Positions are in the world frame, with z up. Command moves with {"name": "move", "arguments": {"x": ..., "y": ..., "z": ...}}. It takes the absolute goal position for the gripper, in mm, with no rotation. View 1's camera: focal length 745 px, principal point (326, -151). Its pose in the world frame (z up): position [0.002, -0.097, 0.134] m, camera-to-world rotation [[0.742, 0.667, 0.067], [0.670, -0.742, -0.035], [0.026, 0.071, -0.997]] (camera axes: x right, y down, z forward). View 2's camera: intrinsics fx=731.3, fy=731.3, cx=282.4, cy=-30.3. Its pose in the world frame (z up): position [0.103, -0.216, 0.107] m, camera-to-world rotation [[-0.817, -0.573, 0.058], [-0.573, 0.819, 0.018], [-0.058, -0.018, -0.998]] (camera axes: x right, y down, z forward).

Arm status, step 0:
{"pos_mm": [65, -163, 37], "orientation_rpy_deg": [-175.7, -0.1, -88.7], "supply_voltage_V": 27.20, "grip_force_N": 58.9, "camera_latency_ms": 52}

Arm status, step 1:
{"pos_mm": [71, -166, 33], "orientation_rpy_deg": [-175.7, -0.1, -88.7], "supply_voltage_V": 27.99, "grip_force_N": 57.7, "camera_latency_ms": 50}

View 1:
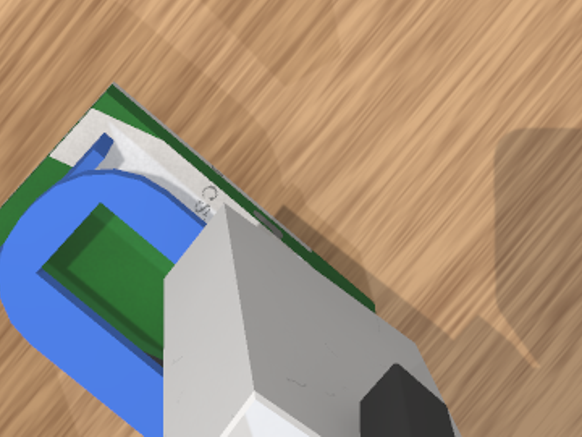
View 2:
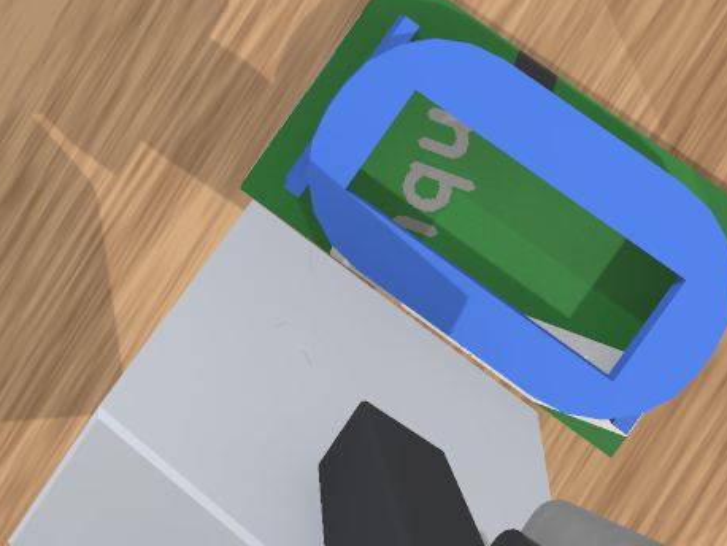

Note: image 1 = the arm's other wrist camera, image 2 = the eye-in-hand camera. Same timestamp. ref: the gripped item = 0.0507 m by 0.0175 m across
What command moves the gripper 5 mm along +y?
{"name": "move", "arguments": {"x": 71, "y": -161, "z": 33}}
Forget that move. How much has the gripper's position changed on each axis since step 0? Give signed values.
[6, -3, -4]
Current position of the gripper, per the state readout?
[71, -166, 33]
